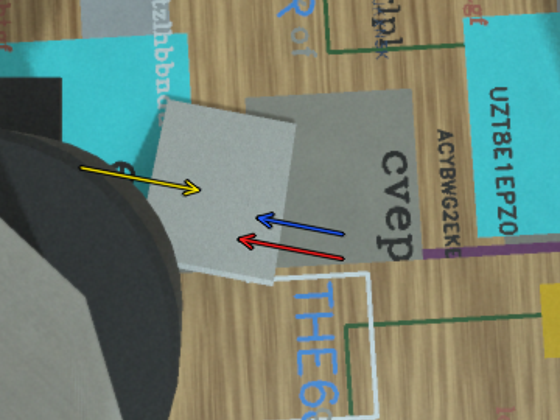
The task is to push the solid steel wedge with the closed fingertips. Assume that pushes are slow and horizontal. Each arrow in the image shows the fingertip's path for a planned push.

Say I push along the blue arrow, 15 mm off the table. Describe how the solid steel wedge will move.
It slides along with almost no turn.
